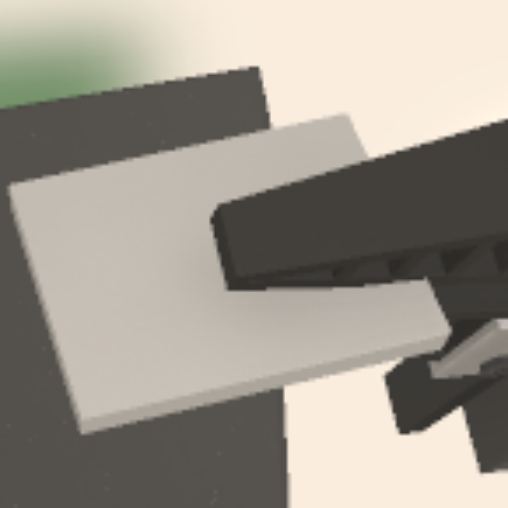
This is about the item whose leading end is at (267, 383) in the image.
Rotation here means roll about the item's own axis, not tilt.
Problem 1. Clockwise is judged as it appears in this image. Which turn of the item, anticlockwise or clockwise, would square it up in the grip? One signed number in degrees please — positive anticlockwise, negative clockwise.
-10
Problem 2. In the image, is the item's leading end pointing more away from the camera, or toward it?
Toward
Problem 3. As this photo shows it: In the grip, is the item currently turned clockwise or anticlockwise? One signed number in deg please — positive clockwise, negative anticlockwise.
-10
